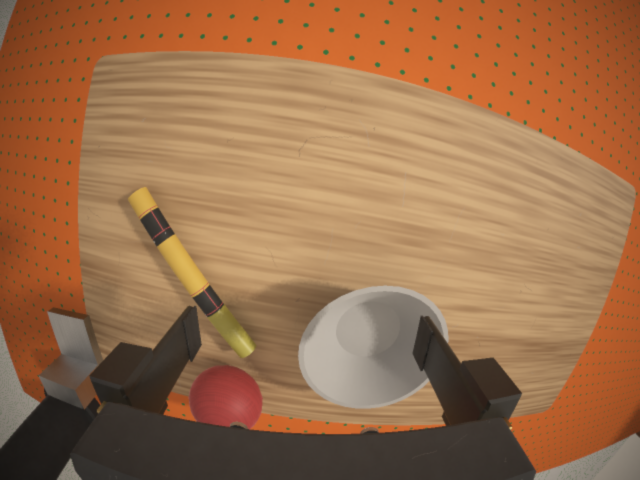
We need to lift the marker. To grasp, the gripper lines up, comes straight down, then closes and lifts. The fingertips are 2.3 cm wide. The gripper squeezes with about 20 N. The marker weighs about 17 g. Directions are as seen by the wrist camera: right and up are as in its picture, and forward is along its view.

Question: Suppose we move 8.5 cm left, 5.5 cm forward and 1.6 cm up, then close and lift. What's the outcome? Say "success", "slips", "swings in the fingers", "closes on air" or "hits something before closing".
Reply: slips

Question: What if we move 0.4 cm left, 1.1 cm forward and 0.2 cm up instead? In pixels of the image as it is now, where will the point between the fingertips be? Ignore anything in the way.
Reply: (300, 324)

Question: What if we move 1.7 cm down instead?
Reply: (307, 367)

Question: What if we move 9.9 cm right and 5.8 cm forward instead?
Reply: (452, 303)
